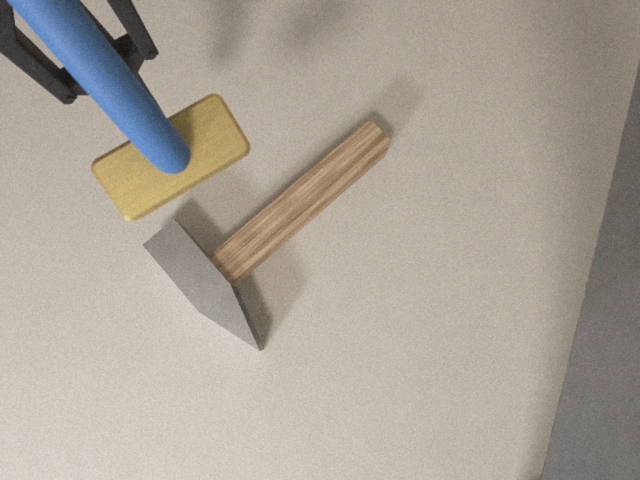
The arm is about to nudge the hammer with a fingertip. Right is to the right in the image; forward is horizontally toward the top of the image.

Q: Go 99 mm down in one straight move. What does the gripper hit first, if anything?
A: Nothing
